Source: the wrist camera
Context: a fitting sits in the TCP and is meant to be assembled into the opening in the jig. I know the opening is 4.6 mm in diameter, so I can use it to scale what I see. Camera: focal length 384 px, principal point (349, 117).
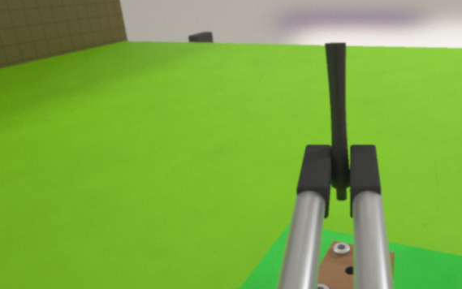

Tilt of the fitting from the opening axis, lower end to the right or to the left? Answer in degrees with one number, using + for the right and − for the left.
+2

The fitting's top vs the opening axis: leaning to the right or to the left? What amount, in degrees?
2 degrees left

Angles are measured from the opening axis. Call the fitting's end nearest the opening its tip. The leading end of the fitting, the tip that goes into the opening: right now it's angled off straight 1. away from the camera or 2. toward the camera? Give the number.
2

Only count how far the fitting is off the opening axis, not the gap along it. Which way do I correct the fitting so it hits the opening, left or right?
right

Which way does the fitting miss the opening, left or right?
left

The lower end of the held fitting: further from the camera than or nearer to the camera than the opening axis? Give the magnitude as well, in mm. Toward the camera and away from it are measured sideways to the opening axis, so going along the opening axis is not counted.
6.3 mm further
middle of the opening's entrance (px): (350, 270)
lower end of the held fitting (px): (341, 198)
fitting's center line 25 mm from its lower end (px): (339, 134)
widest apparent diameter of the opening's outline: 12 px
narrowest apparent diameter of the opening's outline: 9 px
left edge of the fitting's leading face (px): (336, 198)

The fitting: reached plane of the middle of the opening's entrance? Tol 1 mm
no
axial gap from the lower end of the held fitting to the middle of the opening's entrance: 27.5 mm
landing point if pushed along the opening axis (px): (342, 259)
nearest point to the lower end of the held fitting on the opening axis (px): (350, 208)
